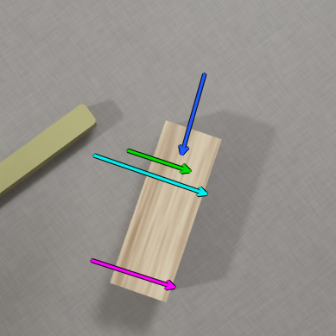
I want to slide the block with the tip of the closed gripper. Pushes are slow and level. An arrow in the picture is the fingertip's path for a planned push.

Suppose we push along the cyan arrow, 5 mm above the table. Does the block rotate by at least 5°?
Yes.

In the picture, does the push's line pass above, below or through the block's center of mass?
Above it

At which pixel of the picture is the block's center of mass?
[164, 210]

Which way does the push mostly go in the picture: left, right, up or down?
right

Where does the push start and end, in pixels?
From [94, 155] to [205, 193]
